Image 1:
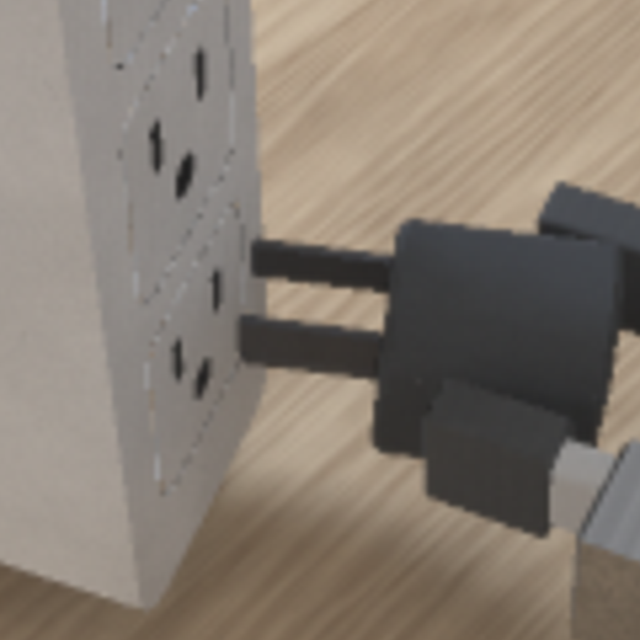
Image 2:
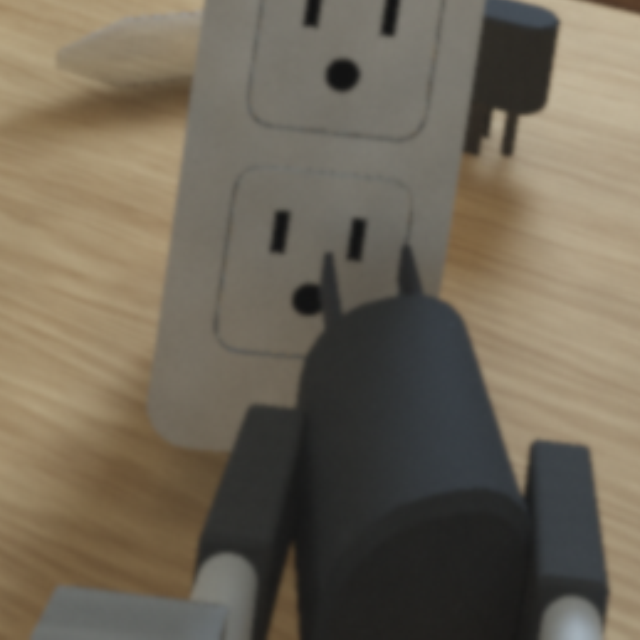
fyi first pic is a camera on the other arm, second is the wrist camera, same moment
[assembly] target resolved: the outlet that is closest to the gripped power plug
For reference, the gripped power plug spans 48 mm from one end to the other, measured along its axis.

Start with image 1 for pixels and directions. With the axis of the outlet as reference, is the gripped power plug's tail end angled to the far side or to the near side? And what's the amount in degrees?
11.7° to the far side
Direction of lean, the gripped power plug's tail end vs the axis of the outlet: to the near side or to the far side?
Far side
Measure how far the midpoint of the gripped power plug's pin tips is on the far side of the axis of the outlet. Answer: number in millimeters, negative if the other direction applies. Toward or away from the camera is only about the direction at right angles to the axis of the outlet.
6.6
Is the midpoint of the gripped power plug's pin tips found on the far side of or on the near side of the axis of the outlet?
Far side
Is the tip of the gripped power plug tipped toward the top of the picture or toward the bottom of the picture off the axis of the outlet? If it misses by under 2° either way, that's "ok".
Down
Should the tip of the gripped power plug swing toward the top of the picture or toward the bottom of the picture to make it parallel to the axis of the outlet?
Up
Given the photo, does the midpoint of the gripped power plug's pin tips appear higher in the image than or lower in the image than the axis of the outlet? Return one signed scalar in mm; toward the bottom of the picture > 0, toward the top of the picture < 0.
-5.6
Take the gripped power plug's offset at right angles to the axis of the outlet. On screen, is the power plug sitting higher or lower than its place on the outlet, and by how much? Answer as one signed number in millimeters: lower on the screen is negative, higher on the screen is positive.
+5.6 mm
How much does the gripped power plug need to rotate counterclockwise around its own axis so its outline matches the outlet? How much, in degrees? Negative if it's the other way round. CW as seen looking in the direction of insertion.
-1.2
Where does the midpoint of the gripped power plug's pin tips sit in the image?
(243,319)
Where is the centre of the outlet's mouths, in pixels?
(199,350)
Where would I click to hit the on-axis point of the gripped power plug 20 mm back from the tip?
(394,337)
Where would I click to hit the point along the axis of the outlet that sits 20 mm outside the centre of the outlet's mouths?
(343,393)
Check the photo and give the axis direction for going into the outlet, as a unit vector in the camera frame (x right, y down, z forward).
[-0.92, -0.30, 0.26]
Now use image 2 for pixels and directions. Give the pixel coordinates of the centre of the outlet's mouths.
(314,265)
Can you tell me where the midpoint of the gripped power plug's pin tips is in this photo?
(361,293)
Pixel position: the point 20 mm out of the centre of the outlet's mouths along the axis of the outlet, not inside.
(291,363)
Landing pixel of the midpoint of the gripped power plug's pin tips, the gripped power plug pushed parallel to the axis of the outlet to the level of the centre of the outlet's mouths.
(362,281)
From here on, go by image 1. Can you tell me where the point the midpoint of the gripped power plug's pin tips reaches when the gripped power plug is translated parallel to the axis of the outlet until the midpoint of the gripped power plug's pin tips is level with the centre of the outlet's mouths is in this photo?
(225,313)
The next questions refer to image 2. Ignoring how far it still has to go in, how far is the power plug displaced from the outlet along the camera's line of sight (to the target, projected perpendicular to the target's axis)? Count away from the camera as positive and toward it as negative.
+1.7 mm
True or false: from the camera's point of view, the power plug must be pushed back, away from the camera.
False
